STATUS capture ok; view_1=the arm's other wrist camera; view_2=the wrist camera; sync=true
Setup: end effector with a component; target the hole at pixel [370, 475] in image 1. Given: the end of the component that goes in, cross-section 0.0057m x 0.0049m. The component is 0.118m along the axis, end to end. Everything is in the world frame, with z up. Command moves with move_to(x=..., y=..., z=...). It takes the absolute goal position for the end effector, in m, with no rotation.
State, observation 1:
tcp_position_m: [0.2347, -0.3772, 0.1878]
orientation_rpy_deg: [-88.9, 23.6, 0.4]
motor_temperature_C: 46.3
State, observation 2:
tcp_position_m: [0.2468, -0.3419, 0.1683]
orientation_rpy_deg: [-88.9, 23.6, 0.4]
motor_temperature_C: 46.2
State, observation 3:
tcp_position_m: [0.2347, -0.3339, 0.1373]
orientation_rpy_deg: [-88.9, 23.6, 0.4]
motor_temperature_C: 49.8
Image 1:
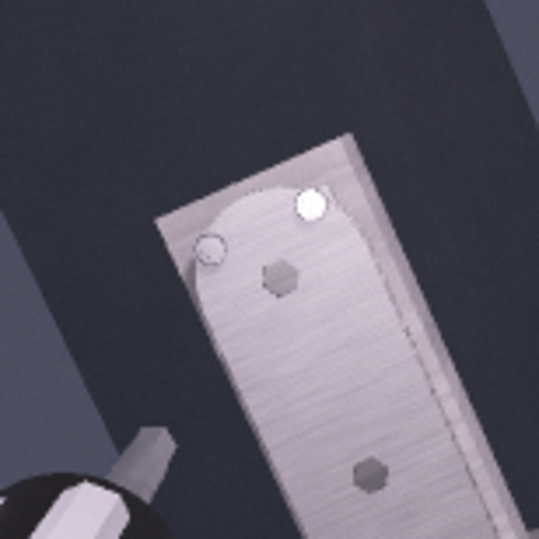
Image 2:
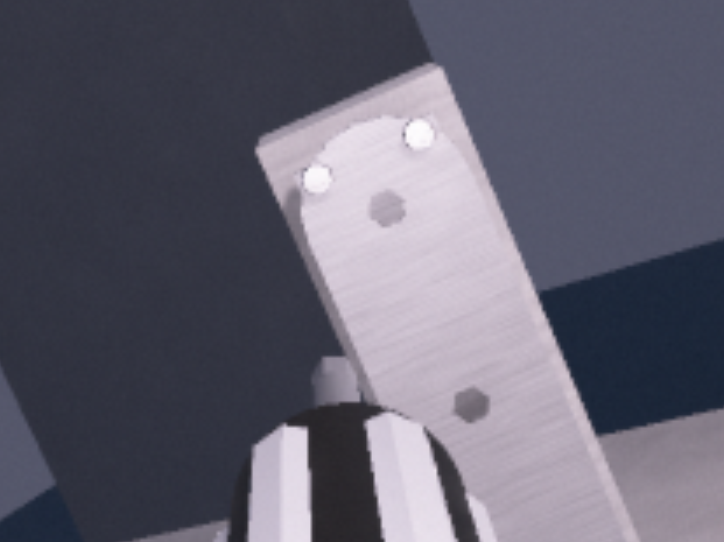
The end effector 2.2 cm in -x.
move_to(x=0.2127, y=-0.3339, z=0.1373)
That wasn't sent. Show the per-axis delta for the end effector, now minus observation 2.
[-0.0121, 0.0080, -0.0310]
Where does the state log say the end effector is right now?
[0.2347, -0.3339, 0.1373]
